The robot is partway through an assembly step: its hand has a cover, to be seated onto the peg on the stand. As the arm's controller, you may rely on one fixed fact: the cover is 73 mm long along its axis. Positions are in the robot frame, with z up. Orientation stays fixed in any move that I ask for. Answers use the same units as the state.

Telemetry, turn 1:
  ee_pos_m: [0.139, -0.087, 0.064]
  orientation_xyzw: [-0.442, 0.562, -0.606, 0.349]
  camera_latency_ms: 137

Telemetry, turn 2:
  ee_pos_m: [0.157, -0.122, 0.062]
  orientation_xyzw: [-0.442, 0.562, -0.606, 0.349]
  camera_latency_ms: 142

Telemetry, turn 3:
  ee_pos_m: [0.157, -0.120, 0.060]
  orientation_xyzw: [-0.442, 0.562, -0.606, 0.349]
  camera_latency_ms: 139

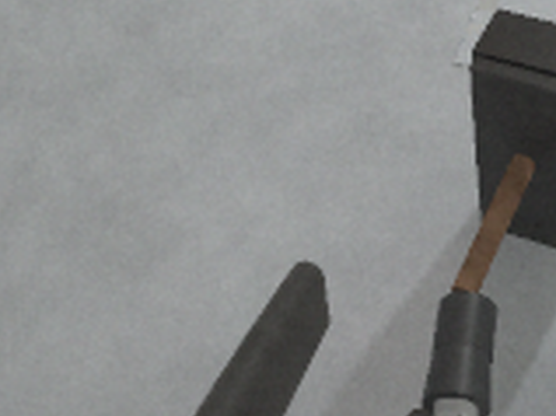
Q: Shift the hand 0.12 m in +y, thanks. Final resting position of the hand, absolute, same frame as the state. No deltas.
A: [0.157, 0.000, 0.060]
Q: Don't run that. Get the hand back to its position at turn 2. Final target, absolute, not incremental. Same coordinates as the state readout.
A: [0.157, -0.122, 0.062]
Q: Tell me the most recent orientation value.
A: [-0.442, 0.562, -0.606, 0.349]
